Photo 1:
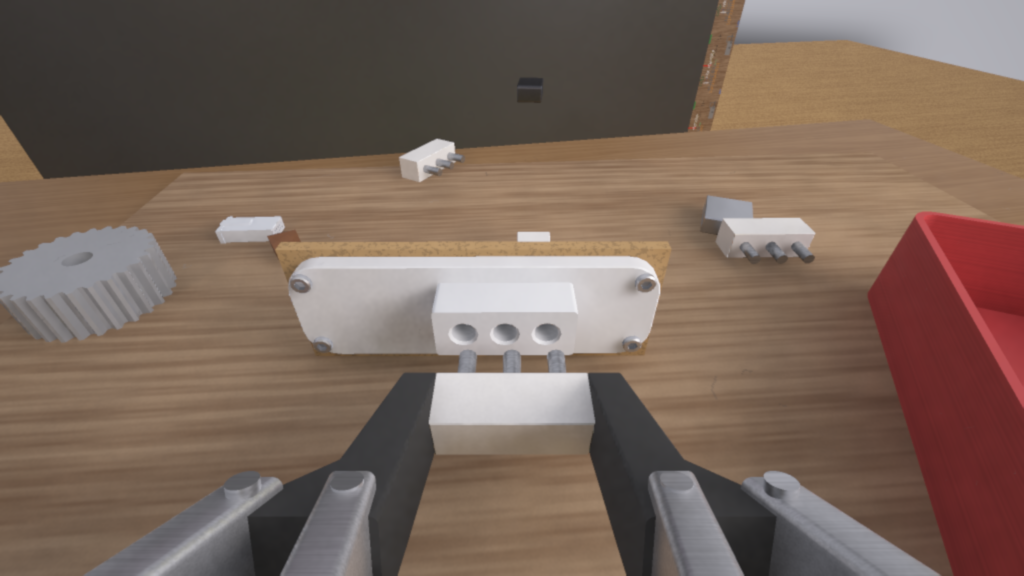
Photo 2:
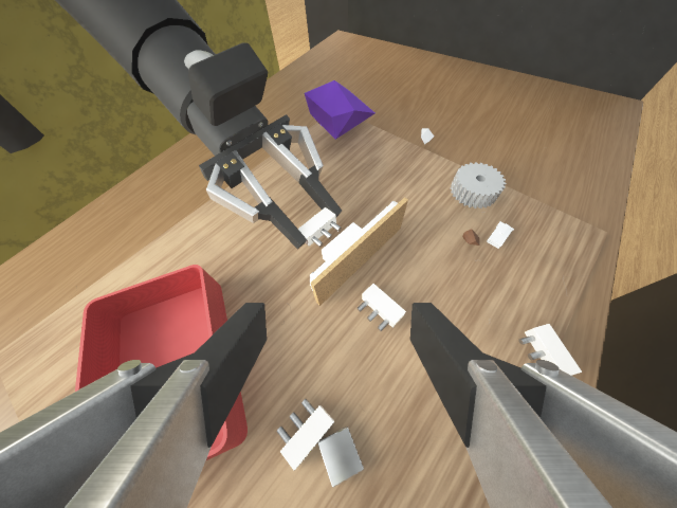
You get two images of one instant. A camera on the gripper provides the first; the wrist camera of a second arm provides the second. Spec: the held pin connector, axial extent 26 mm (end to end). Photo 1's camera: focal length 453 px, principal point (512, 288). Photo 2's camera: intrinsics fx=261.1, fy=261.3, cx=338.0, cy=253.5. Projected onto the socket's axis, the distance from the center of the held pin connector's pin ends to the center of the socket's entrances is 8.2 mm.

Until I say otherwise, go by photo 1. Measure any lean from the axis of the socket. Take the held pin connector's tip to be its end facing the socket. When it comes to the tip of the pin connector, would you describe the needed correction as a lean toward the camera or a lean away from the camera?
Away
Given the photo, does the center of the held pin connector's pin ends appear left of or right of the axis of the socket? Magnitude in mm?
Right, 2.0 mm
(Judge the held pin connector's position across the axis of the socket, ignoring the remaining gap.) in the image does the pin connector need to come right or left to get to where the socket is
left
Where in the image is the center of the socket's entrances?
(504, 334)
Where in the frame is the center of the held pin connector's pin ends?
(512, 355)
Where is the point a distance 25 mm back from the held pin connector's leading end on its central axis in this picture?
(512, 437)
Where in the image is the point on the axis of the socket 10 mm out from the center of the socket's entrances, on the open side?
(504, 360)
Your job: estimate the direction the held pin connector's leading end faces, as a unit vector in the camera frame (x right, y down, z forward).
[0.00, -0.65, 0.76]
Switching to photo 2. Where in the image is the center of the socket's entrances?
(338, 240)
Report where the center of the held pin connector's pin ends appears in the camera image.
(330, 237)
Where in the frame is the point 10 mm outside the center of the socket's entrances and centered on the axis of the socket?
(330, 234)
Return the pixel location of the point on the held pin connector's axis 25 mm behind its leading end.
(312, 223)
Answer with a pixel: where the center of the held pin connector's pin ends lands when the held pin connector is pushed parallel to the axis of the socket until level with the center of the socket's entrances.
(337, 242)
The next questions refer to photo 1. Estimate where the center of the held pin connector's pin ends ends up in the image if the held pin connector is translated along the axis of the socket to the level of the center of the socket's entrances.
(511, 334)
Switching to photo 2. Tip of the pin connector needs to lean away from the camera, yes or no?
Yes
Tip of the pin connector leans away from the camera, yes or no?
No
